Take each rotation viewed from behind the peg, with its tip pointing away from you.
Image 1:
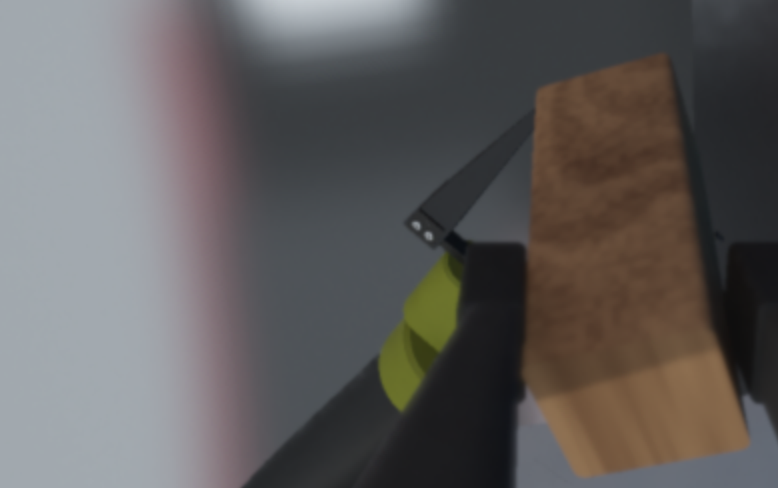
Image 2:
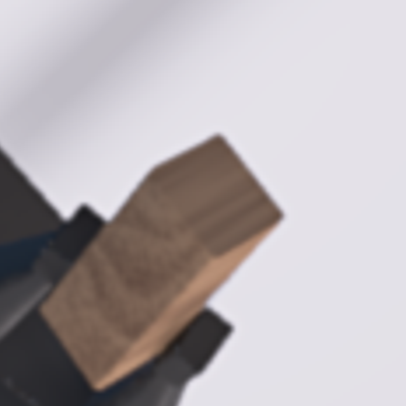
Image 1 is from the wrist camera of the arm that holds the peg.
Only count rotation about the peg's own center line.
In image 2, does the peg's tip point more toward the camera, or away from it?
Toward

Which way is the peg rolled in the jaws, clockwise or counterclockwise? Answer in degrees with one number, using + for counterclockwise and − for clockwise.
19

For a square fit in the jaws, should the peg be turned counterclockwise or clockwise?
Clockwise
